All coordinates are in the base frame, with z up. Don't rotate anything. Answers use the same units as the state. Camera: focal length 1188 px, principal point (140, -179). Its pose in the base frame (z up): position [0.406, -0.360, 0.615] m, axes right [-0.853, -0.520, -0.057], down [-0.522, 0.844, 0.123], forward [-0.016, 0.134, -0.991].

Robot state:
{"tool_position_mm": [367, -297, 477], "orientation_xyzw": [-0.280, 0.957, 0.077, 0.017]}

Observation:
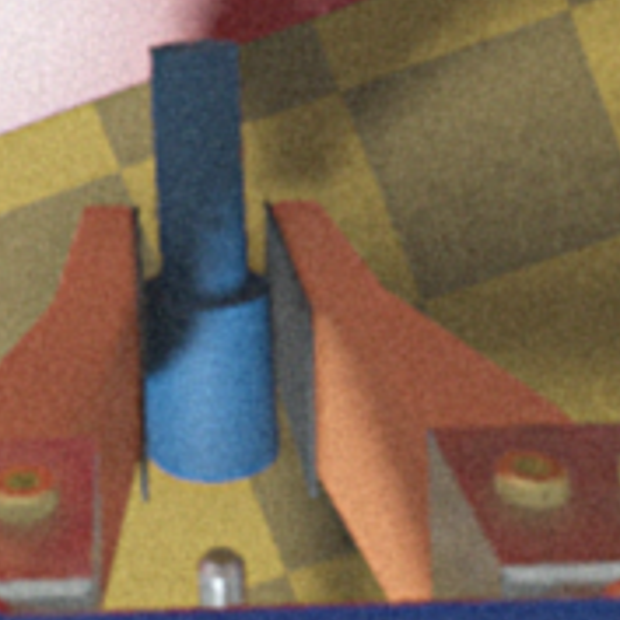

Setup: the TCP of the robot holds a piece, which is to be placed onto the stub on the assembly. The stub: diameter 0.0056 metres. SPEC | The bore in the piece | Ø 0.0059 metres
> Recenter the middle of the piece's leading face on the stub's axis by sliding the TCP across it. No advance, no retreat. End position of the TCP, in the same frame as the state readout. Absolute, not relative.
[367, -297, 480]
